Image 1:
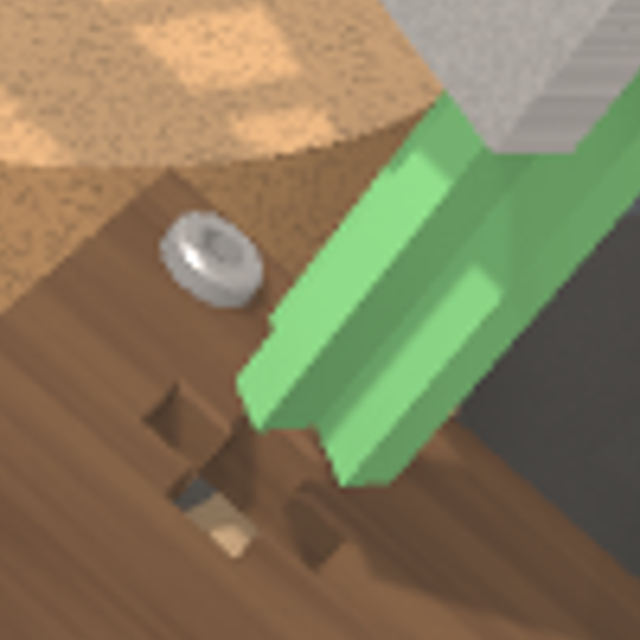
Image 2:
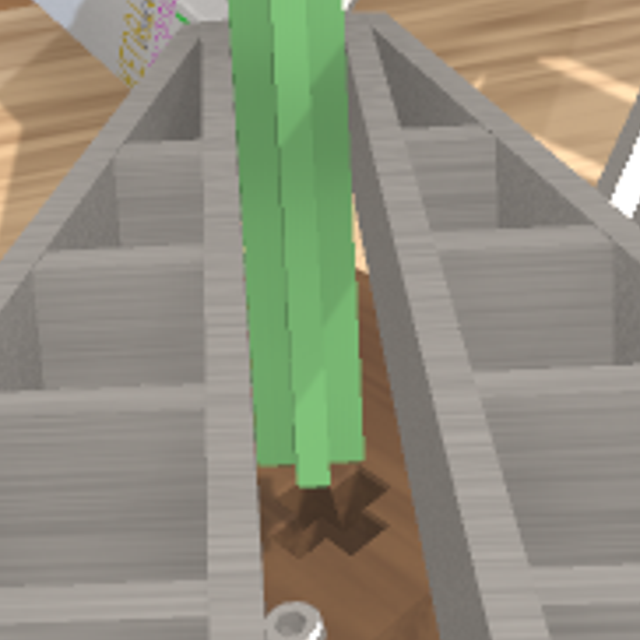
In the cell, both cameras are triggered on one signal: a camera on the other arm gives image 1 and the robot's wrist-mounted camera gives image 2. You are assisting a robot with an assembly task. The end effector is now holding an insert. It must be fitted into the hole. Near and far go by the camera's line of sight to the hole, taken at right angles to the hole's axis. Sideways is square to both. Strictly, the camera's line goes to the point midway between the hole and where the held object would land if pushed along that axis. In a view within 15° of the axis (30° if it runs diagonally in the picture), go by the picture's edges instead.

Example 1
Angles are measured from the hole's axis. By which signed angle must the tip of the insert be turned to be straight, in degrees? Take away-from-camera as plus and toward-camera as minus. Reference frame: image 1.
-13°
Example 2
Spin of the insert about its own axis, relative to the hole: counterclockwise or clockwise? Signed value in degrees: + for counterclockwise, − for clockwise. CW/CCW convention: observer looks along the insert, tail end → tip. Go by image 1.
-34
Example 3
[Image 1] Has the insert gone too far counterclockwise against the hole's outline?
No
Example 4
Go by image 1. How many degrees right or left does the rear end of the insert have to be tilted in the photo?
2° right.
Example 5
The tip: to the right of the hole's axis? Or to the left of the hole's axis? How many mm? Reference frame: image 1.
0.4 mm right
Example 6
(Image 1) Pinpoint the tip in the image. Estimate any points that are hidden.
[327, 402]
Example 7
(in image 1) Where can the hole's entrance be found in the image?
[249, 477]
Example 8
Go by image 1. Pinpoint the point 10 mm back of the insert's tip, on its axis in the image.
[419, 289]
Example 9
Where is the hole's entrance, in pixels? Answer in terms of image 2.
[328, 510]
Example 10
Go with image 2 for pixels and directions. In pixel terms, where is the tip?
[309, 456]
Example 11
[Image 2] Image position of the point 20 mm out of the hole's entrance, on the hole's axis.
[280, 347]
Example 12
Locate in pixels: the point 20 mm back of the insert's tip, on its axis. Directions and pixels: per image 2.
[299, 270]
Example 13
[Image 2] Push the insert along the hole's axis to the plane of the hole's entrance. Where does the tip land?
[325, 508]
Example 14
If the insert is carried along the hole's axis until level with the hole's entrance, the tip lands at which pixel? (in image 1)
[256, 483]
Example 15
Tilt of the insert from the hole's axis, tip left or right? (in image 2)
Left
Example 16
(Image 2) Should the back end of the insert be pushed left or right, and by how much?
Left, 12°
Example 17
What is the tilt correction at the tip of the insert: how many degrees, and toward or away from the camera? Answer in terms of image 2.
5° away from the camera
